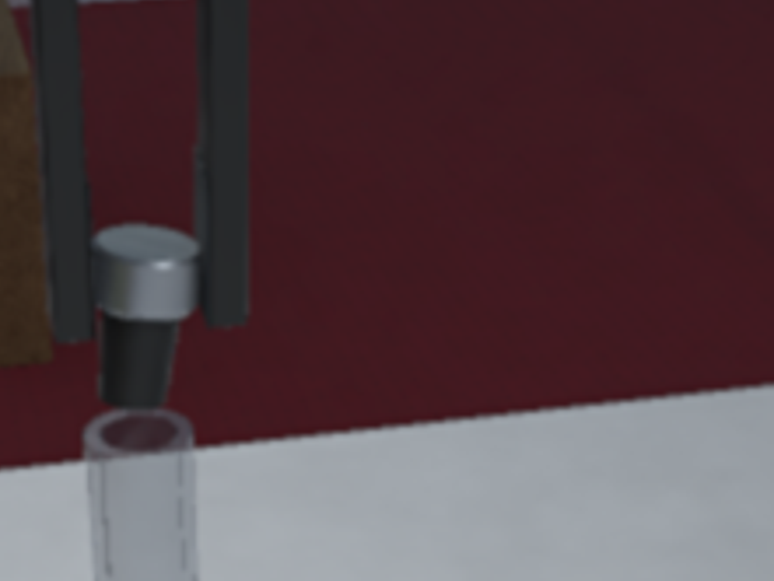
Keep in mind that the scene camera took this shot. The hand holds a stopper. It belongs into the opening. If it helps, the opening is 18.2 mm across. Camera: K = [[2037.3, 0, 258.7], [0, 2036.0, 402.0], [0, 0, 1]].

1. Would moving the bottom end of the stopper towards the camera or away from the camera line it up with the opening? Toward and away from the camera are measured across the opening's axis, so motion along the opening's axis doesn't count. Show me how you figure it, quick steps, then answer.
Lower end at (132, 397), opening at (138, 432)
Gap along the axis ≈ 7.5 mm
Pushed straight in, it lands at (133, 426)
Its miss has a component of 6.3 px away from the camera
Scale that way ≈ 2.02 px/mm
Offset = 6.3 / 2.02 = 3.1 mm
Answer: towards
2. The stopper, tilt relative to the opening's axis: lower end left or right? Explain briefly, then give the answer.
Lower end at (132, 397)
30 mm back along its center line: (144, 274)
If it were straight, that would be at (125, 276)
The difference has a component of 19.2 px right
At about 4.53 px/mm, that's 19.2 / 4.53 = 4.2 mm
Its back end leans asin(4.2 / 30) = 8° that way, so its lower end points left
Answer: left
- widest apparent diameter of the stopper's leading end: 68 px
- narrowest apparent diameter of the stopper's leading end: 27 px
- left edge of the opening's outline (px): (98, 434)
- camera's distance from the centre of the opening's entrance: 46.5 cm
